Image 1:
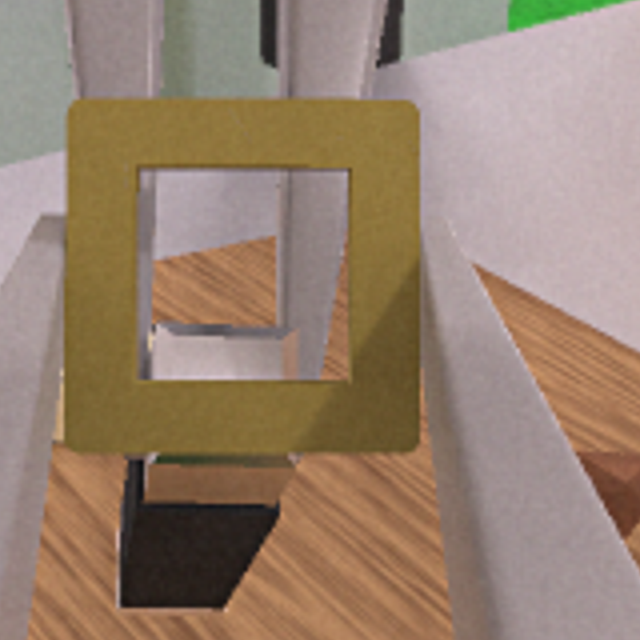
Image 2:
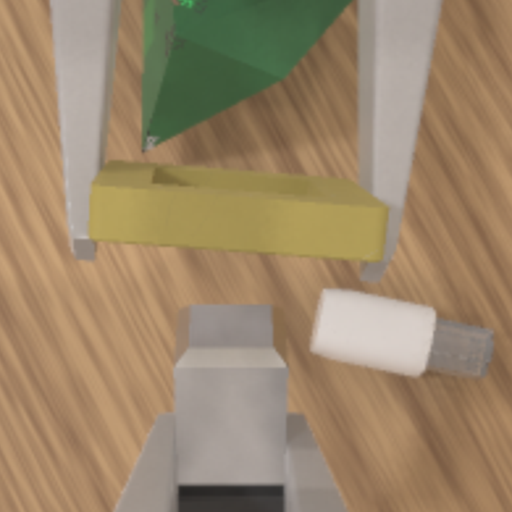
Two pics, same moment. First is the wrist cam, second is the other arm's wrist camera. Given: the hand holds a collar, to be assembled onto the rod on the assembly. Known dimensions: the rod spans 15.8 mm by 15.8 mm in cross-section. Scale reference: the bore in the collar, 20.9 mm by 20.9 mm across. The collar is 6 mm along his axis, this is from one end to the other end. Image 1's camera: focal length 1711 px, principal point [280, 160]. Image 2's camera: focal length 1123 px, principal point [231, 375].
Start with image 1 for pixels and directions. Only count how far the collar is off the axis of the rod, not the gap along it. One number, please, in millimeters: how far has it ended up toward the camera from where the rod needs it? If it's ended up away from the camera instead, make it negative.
-6.7 mm
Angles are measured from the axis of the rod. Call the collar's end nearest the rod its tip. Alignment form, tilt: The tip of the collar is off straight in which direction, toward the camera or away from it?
The tip is off straight by 19° away from the camera.
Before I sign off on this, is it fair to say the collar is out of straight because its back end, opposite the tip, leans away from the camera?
No
